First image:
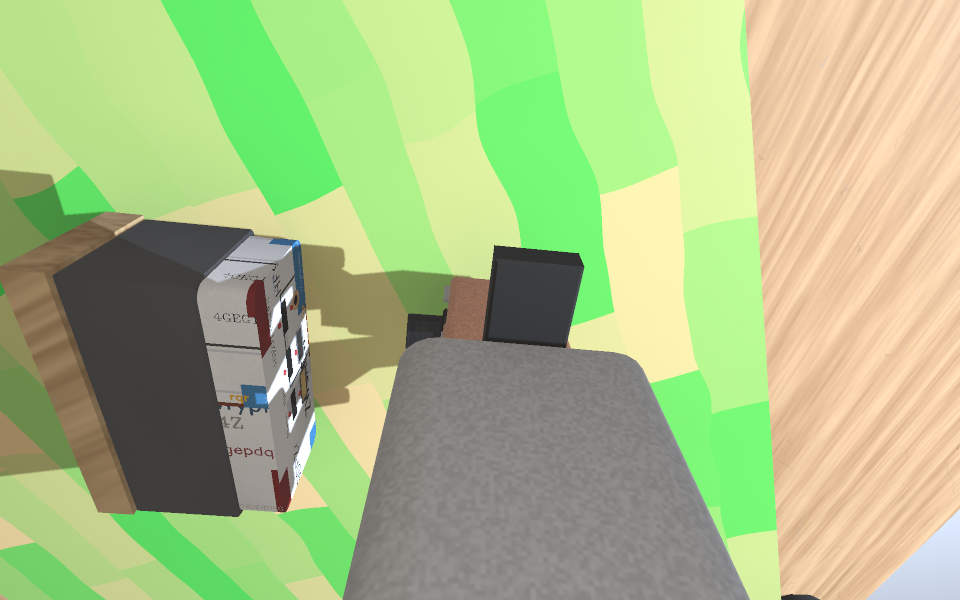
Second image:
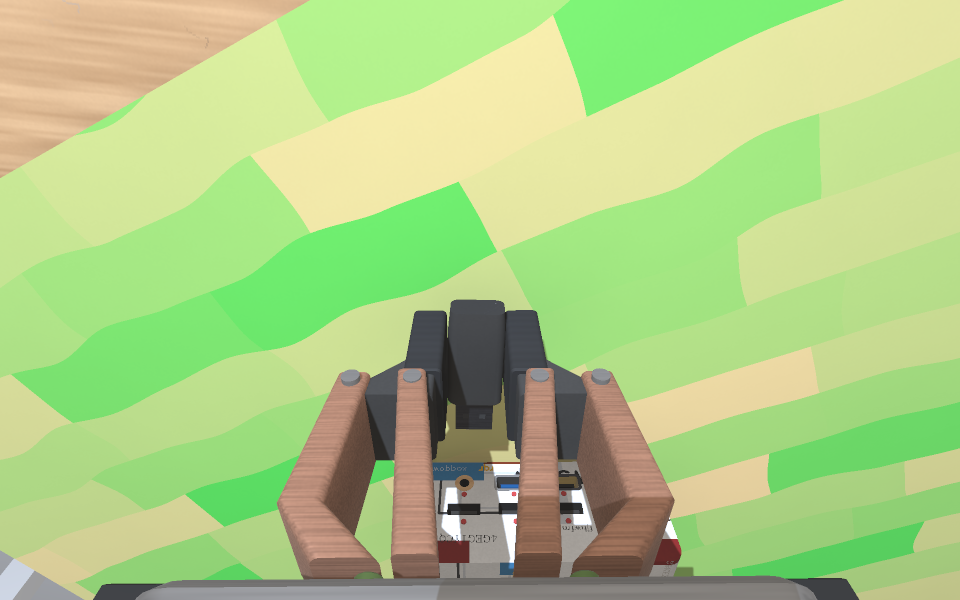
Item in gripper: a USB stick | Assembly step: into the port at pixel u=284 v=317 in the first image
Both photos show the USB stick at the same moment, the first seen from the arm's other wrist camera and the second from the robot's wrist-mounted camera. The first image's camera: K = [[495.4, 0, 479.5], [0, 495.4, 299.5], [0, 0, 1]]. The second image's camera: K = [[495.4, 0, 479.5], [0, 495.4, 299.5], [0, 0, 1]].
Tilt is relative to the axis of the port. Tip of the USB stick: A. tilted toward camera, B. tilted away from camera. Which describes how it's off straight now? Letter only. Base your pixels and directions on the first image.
A
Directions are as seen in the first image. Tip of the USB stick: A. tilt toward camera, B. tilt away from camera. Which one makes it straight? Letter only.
B
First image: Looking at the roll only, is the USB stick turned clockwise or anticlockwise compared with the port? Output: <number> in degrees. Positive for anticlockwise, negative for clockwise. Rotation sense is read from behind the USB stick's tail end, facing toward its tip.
0
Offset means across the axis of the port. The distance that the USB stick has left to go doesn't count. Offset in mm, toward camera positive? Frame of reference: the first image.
-5 mm
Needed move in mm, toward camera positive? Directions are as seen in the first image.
5 mm
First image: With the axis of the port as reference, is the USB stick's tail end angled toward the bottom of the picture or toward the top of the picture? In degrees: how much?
Up, 1 degree
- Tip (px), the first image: (406, 331)
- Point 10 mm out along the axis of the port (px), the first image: (315, 319)
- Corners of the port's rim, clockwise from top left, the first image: (285, 297), (288, 328), (283, 336), (280, 304)
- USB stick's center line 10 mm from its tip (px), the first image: (435, 333)
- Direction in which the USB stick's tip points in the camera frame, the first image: [-0.99, -0.07, -0.14]
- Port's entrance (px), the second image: (463, 509)
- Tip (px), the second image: (473, 425)
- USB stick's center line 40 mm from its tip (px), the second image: (477, 320)
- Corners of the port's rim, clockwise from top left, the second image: (447, 503), (480, 503), (480, 514), (446, 515)
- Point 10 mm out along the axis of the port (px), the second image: (463, 491)
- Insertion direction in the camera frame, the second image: [0.00, 0.85, 0.53]
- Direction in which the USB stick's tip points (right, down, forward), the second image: [-0.03, 0.89, 0.46]
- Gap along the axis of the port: 40 mm
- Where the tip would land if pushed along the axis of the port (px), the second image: (474, 500)
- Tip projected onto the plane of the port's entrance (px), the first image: (289, 321)
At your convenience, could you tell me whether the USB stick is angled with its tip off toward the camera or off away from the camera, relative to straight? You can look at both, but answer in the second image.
Toward
